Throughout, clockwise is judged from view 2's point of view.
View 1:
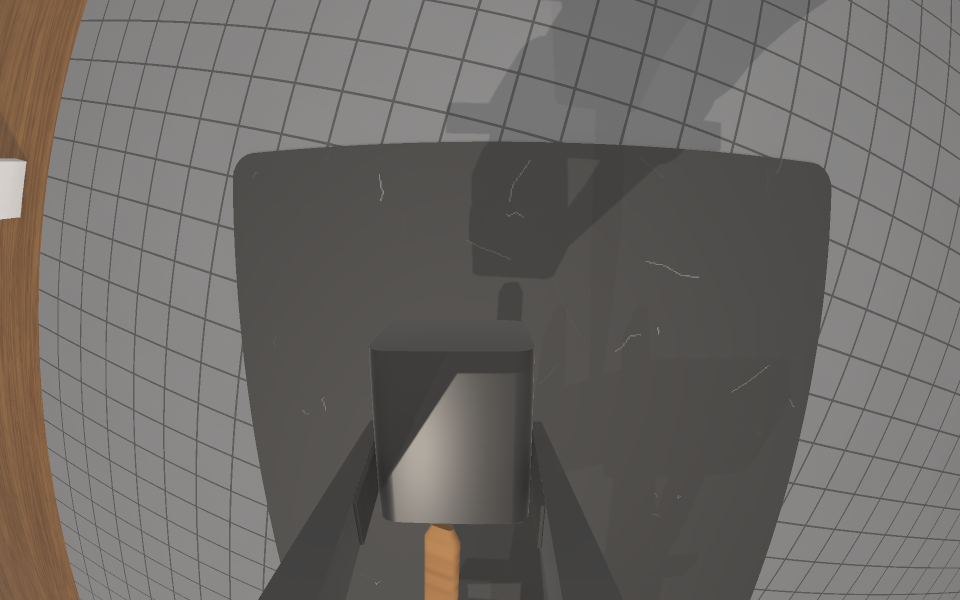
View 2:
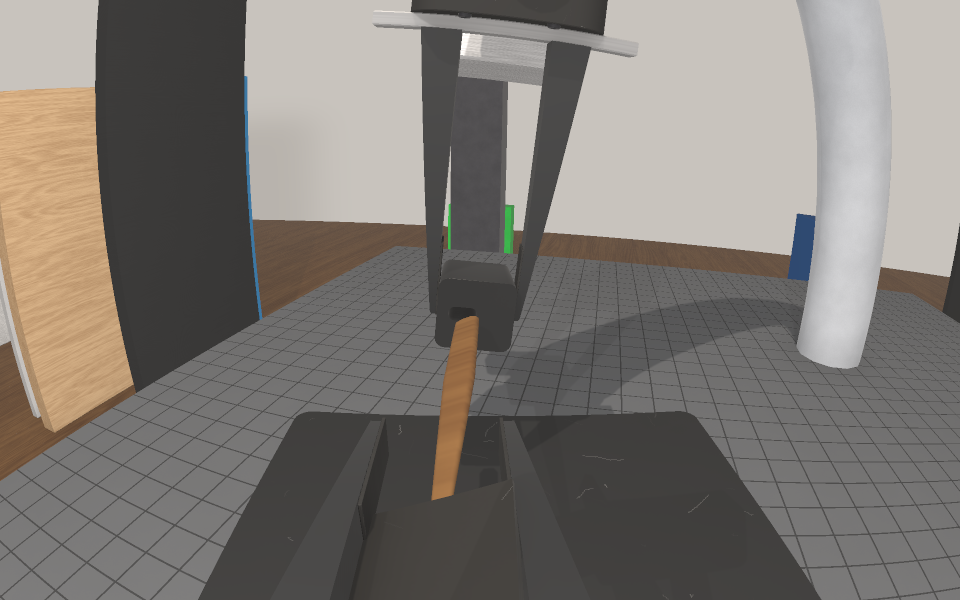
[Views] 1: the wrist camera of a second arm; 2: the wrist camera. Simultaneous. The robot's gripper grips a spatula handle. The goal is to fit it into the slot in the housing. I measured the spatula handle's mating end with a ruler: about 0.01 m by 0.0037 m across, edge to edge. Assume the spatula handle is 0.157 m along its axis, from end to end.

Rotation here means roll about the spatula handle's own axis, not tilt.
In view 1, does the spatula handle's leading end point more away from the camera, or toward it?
Toward
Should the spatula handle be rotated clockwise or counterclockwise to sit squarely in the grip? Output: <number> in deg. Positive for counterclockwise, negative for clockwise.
-20
